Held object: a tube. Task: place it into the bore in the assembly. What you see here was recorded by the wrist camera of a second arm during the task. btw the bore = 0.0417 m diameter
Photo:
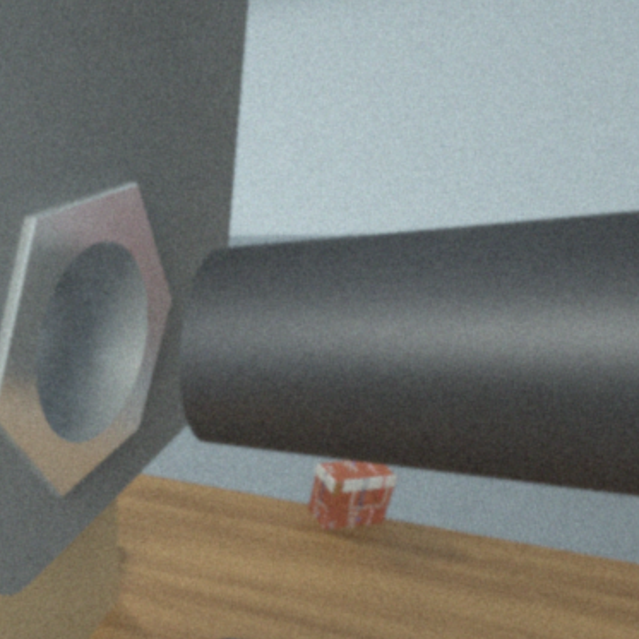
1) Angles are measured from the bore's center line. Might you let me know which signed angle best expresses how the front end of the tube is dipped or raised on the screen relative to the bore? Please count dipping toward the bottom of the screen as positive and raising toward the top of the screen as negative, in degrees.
+8°

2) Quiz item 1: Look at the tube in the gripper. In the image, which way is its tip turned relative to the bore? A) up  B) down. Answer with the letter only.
B

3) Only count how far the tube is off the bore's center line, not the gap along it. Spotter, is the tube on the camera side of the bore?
No

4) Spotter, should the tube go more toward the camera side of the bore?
Yes

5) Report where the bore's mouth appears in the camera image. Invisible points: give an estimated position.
[98, 347]

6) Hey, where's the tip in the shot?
[217, 348]

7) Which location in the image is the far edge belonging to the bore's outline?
[143, 353]

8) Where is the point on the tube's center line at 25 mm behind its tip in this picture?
[359, 351]

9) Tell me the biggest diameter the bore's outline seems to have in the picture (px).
205 px

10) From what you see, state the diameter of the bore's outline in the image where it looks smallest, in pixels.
105 px

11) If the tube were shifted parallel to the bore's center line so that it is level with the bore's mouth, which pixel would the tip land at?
[128, 333]
